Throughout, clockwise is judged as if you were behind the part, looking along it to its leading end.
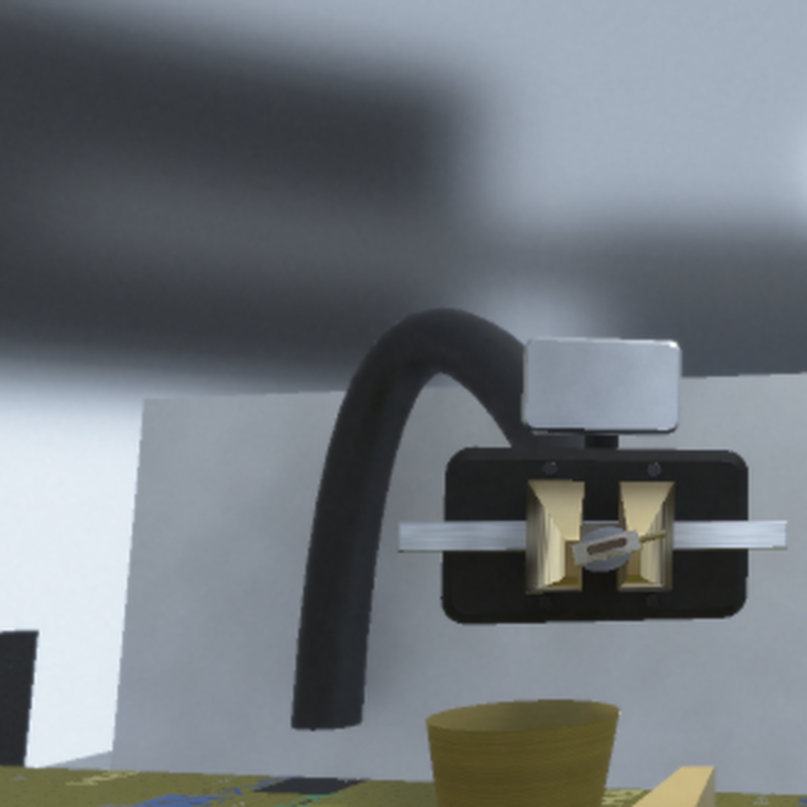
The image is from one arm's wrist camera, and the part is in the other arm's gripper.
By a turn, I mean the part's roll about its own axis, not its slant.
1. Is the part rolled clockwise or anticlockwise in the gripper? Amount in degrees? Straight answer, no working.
13.7° clockwise
